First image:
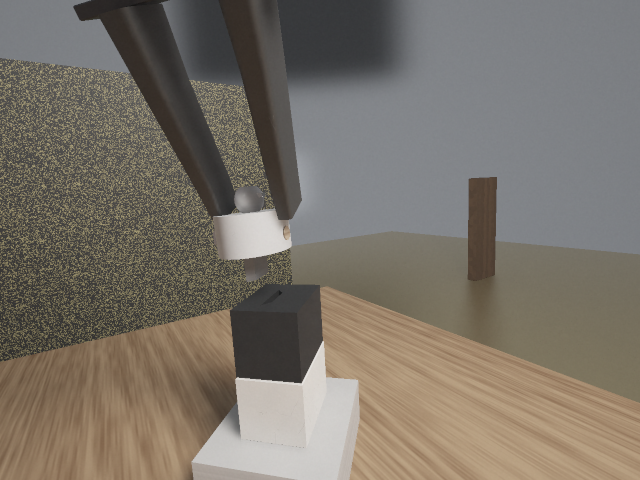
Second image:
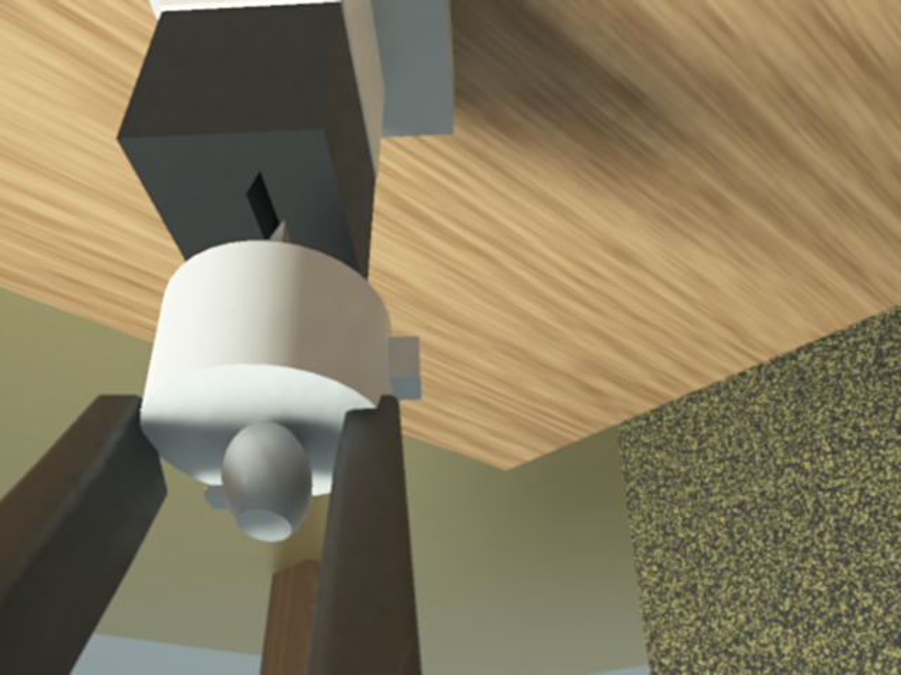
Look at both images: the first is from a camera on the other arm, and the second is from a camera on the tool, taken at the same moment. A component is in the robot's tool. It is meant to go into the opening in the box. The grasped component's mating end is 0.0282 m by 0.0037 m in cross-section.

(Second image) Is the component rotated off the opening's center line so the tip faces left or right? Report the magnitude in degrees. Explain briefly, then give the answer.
Tip at (288, 263)
50 mm back along its center line: (267, 490)
If it were straight, that would be at (253, 491)
The difference has a component of 14.0 px right
At about 5.95 px/mm, that's 14.0 / 5.95 = 2.4 mm
Its tail end leans asin(2.4 / 50) = 3° that way, so its tip points left
Answer: Left, 3 degrees
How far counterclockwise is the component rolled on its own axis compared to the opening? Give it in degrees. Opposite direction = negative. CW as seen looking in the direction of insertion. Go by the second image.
-3
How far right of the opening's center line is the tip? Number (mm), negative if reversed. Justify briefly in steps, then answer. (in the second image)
Tip at (288, 263), opening at (268, 223)
Gap along the axis ≈ 14.6 mm
Pushed straight in, it lands at (296, 212)
Its miss has a component of 25.3 px right
Scale that way ≈ 4.65 px/mm
Offset = 25.3 / 4.65 = 5.4 mm
Answer: 5.4
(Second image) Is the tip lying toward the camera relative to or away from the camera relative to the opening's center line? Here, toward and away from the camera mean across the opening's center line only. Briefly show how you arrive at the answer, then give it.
The second image: tip at (288, 263), opening at (268, 223)
The first image: tip at (260, 276), opening at (273, 297)
Let g be the gap along the axis, d the offset away from the second image's camera, and s the offset to the right in the second image
s ≈ 5.4 mm
In the second image it looks 7.5 mm out along the axis: 0.76 g + 0.65 d - 0.01 s = 7.5
In the first image it looks -7.7 mm across the axis (right is positive): 0.67 d - 0.74 s = -7.7
Solving: g = 14.7 mm, d = -5.5 mm
Answer: Toward
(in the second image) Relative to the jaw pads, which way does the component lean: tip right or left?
Left
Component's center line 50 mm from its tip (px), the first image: (249, 197)
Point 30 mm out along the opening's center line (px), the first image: (270, 251)
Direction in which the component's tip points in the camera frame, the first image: [0.11, 0.98, 0.14]
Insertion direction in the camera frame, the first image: [0.06, 0.99, 0.15]
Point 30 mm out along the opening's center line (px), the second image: (248, 334)
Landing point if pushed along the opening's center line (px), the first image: (261, 298)
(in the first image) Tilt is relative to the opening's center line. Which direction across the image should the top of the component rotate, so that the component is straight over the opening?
Right
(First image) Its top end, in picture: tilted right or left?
left
